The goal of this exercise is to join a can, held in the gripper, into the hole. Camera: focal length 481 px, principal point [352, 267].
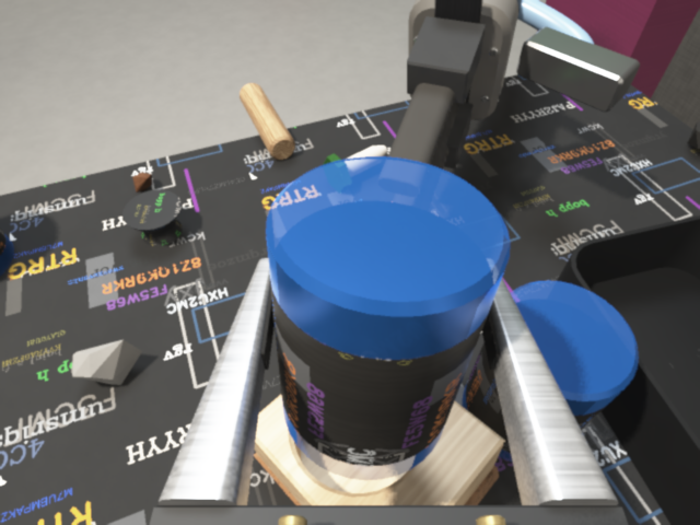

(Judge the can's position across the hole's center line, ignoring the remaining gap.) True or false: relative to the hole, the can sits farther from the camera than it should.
False
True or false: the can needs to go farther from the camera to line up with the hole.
True
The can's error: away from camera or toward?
Toward the camera.
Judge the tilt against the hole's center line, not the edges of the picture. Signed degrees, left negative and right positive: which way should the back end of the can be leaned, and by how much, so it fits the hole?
-6.7°
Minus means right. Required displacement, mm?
3.3 mm
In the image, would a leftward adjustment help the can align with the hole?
Yes
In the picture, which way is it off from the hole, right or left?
right
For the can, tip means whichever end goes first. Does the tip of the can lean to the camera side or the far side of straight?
It leans to the camera side, by 3.3°.
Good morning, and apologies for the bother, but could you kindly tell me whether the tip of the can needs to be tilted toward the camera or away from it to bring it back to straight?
Away
